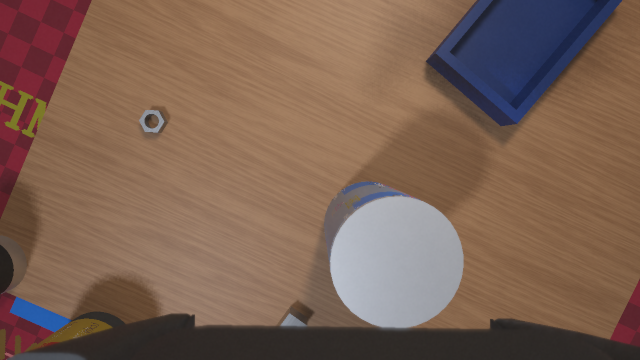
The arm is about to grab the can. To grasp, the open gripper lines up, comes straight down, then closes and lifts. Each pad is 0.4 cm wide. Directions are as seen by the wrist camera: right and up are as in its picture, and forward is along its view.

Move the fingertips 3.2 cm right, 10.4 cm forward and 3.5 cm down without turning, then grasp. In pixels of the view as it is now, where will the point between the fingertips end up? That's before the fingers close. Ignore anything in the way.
(392, 326)

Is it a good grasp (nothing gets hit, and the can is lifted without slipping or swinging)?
No.

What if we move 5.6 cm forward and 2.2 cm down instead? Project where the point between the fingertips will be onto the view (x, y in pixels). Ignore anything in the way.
(336, 331)

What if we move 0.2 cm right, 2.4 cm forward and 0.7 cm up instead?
(345, 282)
